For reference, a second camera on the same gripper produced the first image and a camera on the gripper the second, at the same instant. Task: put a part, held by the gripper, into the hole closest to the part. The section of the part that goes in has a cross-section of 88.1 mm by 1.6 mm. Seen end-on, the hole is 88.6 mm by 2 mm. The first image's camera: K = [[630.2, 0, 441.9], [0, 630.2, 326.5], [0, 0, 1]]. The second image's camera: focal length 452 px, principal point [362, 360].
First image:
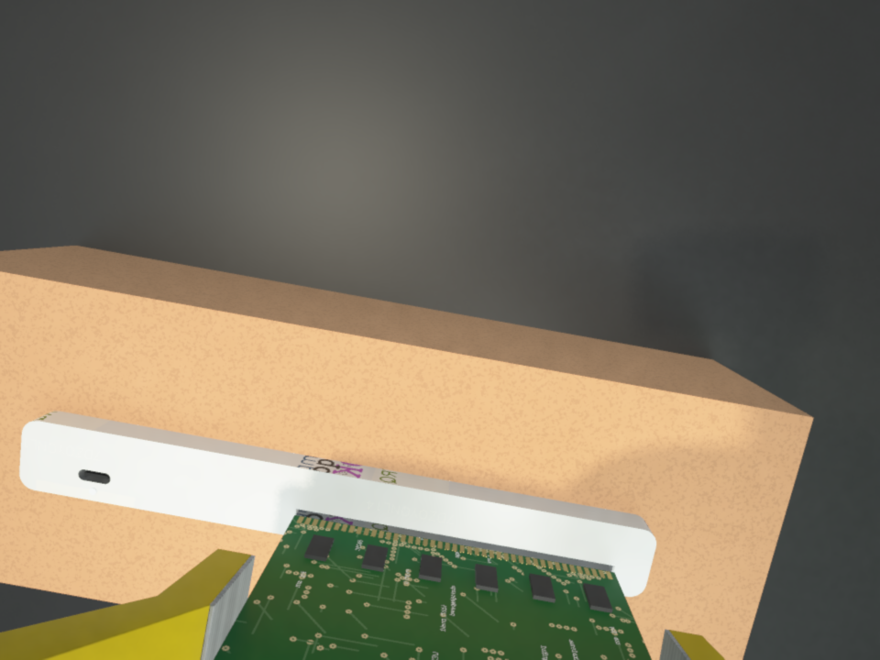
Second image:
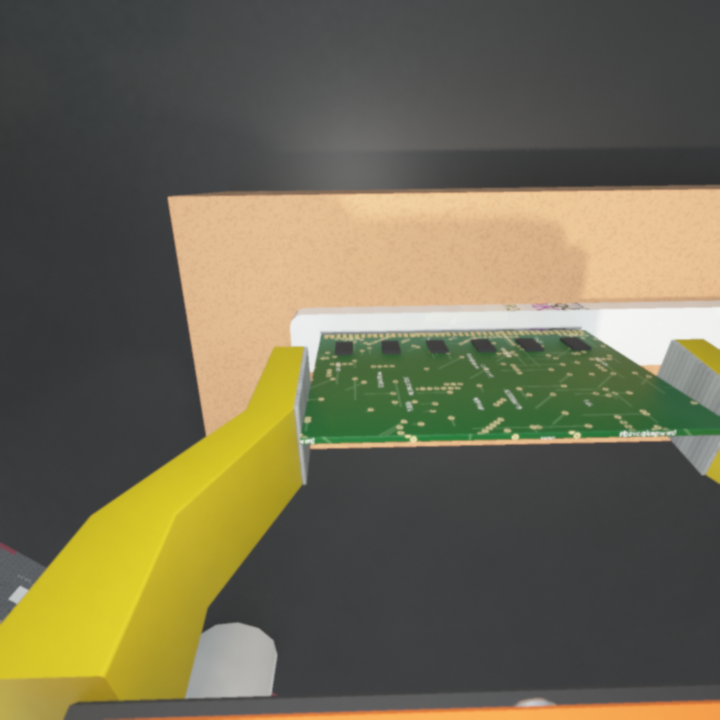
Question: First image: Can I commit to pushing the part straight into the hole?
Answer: Yes. It's lined up and straight, so guide it straight in.
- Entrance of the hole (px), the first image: [454, 541]
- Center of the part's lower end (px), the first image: [454, 545]
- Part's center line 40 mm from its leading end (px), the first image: [451, 644]
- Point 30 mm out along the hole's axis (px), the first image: [452, 608]
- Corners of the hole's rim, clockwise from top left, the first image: [302, 510], [607, 565], [605, 572], [301, 517]
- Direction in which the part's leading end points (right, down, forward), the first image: [0.03, -0.17, 0.98]
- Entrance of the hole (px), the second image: [451, 332]
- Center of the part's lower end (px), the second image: [453, 334]
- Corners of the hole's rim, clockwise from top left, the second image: [325, 332], [577, 327], [576, 333], [326, 337]
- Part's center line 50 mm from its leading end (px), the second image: [498, 403]
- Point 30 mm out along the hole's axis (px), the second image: [474, 366]
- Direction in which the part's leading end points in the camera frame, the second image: [-0.02, -0.37, 0.93]
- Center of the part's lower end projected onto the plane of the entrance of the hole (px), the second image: [451, 332]
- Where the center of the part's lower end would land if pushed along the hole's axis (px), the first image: [454, 541]
